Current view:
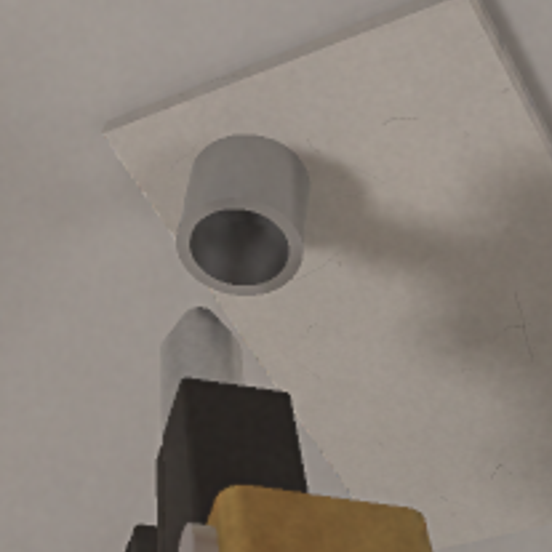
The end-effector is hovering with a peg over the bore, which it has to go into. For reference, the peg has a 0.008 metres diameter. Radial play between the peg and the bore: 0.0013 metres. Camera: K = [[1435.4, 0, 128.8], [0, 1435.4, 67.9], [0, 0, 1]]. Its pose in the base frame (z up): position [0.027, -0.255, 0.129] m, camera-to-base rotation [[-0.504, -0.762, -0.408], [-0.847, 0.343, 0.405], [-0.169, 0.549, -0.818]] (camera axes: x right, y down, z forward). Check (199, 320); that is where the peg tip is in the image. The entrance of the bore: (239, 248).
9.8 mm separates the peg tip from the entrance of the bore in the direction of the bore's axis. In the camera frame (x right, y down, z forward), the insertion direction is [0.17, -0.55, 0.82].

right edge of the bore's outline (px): (288, 257)
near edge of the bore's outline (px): (246, 209)
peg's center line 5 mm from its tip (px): (200, 355)
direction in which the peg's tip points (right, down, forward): [0.01, -0.52, 0.85]
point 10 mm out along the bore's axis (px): (228, 314)
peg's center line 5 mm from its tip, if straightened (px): (192, 356)
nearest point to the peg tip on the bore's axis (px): (228, 312)
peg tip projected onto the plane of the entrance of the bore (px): (211, 256)
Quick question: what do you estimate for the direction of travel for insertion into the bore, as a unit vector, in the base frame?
[0.00, 0.00, -1.00]
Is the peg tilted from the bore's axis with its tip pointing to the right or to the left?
left
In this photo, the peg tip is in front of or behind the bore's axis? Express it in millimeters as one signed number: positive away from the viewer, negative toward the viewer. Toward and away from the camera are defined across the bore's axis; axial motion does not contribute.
1.8
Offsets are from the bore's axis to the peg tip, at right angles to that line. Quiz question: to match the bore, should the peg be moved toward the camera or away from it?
Toward it
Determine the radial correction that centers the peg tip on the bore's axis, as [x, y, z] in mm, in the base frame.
[-0.1, -3.3, 0.0]
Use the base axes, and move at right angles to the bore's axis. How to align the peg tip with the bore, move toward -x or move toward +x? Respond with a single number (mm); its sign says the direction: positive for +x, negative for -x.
-0.1
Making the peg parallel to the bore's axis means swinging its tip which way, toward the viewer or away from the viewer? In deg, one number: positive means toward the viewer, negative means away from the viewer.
3
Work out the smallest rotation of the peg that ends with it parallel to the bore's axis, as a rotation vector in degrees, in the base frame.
[-9, 3, 0]
